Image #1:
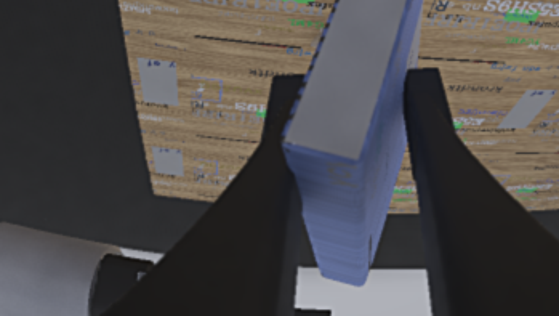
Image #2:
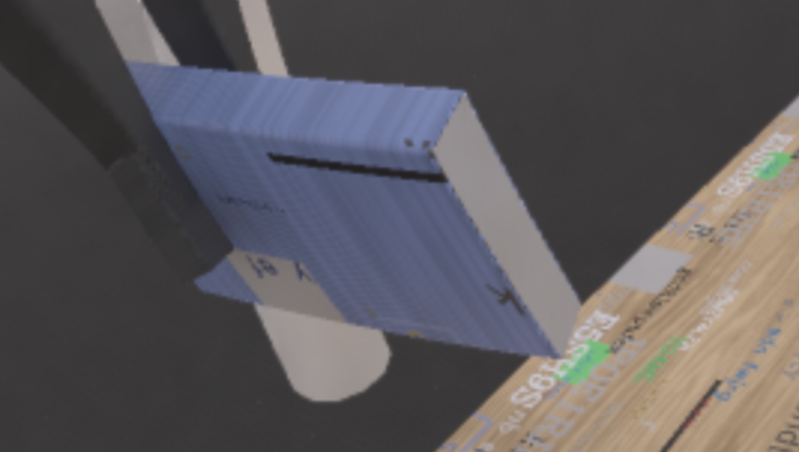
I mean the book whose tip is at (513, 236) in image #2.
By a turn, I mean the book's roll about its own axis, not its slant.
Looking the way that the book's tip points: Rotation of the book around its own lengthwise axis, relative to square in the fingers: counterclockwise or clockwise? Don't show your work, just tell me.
clockwise
